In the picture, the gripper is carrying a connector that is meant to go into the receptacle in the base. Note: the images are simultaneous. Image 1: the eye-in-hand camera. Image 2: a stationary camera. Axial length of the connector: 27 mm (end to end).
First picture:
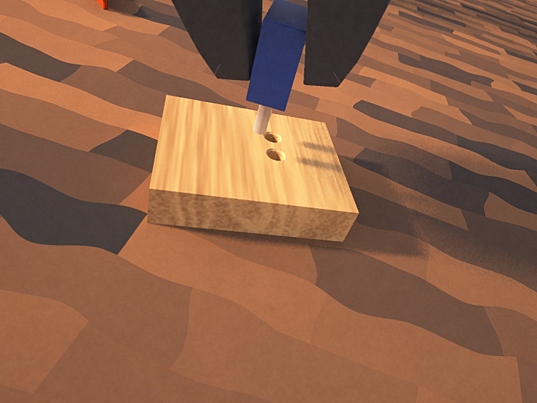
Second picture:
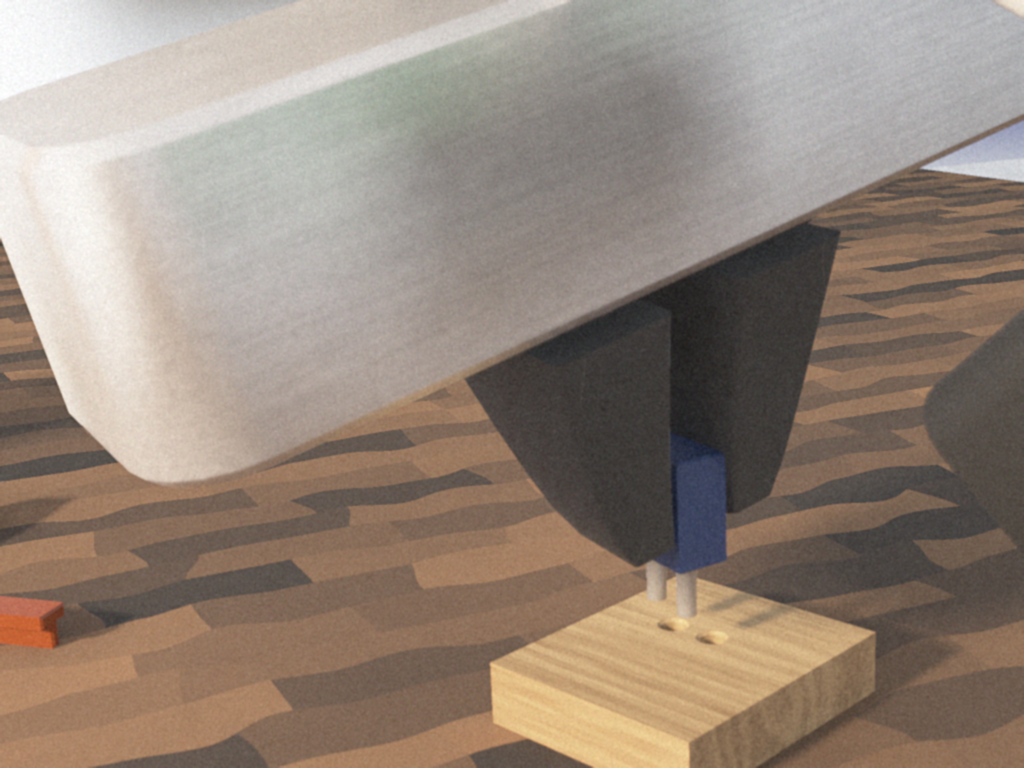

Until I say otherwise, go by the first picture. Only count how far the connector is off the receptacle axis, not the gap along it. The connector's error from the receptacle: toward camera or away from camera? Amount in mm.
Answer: Toward camera, 1.0 mm.
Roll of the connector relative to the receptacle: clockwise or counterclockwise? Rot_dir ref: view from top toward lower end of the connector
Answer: Clockwise
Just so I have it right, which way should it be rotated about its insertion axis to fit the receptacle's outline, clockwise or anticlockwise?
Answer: Anticlockwise
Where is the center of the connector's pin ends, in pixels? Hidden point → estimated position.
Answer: (262, 123)
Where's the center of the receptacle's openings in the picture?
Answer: (274, 145)
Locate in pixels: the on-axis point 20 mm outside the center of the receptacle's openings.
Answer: (296, 75)
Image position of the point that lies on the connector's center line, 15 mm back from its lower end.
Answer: (276, 67)
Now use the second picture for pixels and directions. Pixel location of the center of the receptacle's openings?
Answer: (692, 631)
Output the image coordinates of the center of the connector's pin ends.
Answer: (672, 605)
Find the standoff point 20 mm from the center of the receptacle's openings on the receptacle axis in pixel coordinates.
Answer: (690, 514)
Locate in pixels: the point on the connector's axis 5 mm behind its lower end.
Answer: (671, 576)
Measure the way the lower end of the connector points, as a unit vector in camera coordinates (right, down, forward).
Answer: [0.05, 0.96, 0.26]
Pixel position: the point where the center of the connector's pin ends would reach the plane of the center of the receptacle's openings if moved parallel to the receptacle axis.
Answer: (672, 640)
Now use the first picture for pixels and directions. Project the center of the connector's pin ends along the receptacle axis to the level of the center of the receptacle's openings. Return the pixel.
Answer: (256, 142)
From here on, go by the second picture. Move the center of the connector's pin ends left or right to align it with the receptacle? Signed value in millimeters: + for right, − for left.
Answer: +3.2
